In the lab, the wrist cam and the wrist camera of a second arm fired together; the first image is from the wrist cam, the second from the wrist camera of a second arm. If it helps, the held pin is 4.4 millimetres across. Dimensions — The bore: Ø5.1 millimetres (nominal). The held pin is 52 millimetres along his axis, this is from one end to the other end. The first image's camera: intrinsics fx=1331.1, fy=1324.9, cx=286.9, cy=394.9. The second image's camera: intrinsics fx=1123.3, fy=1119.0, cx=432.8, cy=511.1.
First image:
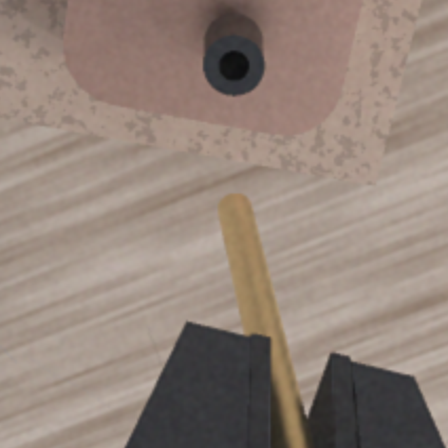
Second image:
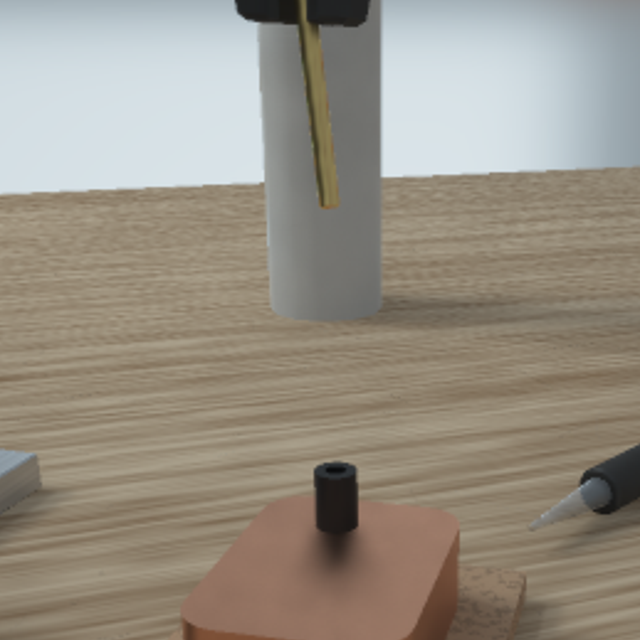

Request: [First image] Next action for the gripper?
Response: Swing the held pin's rear end 6 deg to the left and 8 deg nearer to the camera, pivoting on its tip. Shift the held pin 1 mm nearer to the camera. Then guide it straight in.
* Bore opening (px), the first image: (233, 66)
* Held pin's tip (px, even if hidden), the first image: (234, 206)
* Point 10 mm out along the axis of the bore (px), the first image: (234, 84)
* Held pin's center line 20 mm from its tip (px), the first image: (255, 295)
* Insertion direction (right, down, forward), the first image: [-0.04, -0.50, 0.87]
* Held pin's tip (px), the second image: (330, 208)
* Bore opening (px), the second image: (335, 470)
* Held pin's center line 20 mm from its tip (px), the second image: (318, 108)
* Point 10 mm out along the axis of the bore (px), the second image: (334, 429)
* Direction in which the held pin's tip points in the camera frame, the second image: [0.10, 0.96, 0.28]
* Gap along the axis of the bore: 59 mm
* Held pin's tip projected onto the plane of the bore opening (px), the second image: (336, 469)
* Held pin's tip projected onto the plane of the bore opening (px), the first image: (232, 69)
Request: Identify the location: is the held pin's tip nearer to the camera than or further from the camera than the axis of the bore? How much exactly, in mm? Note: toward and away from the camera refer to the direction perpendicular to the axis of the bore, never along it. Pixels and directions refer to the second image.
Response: 1 mm further
